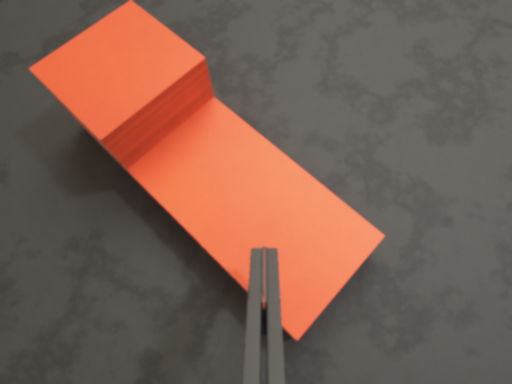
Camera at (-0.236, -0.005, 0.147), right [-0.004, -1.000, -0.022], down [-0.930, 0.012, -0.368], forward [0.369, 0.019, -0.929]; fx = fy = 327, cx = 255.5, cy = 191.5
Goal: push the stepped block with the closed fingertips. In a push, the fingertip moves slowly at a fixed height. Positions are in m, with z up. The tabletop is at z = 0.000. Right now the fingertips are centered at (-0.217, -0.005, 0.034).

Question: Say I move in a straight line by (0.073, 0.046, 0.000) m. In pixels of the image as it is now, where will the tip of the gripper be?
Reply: (153, 89)

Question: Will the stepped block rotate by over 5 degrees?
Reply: No

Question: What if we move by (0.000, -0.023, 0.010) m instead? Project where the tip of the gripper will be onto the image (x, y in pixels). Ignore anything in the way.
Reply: (338, 254)

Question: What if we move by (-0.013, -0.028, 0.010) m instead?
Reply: (359, 297)

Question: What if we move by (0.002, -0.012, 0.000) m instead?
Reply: (299, 256)

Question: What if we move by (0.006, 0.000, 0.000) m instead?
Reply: (264, 243)
